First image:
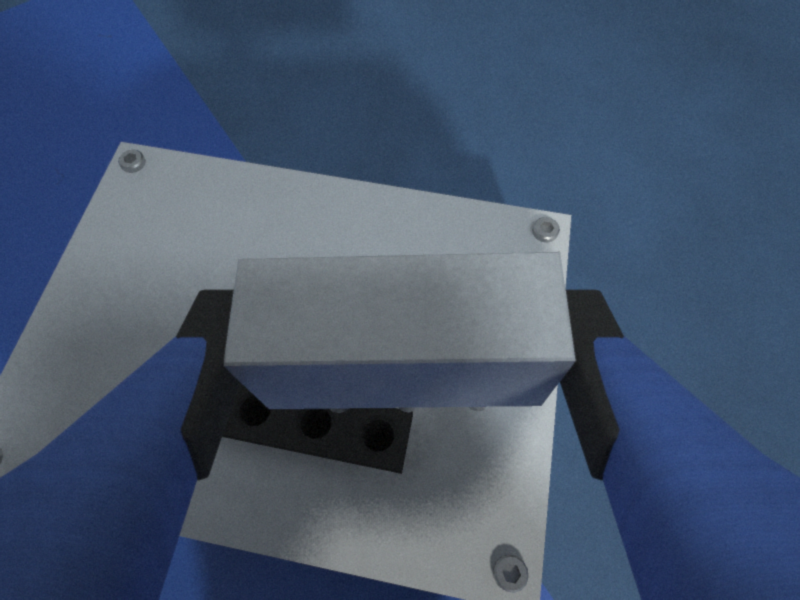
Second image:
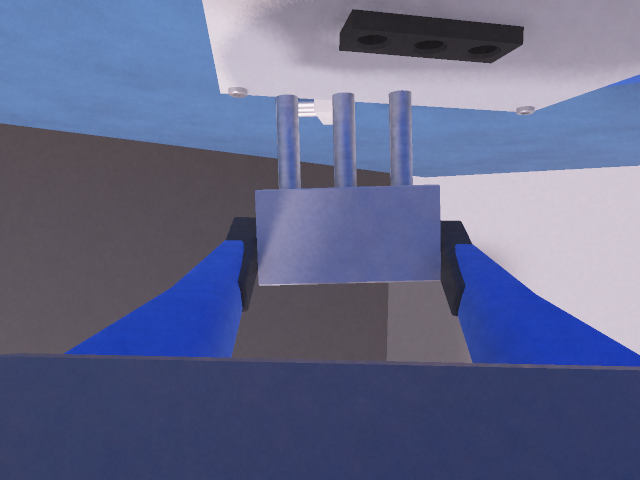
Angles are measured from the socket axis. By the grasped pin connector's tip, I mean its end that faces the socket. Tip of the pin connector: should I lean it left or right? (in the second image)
Right.
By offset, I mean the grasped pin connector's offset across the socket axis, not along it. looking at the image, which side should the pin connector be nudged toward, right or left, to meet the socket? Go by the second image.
right
